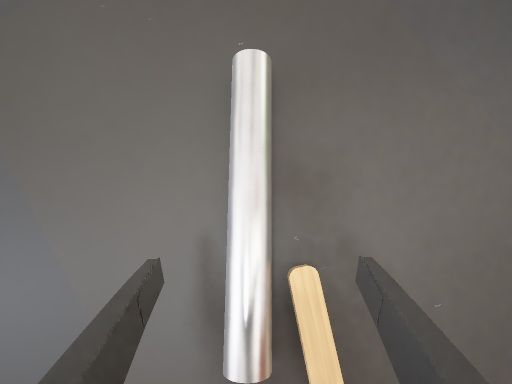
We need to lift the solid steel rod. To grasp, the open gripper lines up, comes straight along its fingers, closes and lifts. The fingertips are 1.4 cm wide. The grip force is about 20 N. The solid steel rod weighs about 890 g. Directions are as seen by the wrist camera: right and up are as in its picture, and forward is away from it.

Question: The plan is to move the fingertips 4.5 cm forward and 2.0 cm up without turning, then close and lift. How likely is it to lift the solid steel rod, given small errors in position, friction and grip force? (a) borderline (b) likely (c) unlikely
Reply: a

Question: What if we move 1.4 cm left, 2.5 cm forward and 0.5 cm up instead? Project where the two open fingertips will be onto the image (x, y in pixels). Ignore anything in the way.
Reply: (151, 246) and (311, 245)

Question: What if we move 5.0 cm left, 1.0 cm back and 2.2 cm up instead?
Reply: (26, 220) and (238, 218)

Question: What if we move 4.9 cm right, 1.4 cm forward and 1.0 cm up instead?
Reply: (274, 240) and (449, 239)

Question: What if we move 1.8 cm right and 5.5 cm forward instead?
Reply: (220, 245) and (354, 244)
